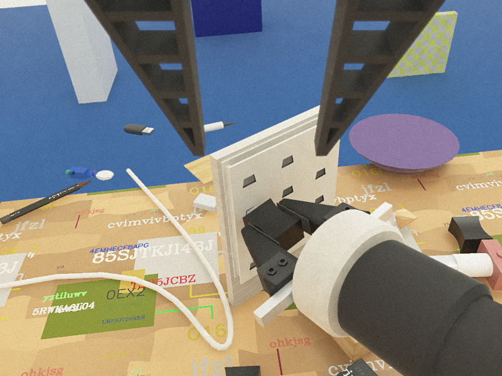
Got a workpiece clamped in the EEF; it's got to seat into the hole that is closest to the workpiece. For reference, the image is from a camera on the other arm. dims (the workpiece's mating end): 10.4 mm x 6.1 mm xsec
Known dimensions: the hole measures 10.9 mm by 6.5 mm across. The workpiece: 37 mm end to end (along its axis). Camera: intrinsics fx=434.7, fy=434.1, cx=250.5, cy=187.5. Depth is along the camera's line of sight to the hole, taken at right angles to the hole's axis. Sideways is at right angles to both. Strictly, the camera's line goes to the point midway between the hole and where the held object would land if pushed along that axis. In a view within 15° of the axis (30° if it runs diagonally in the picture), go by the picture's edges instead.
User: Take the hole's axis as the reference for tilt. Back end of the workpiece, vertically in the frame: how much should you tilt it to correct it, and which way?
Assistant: 2°, down
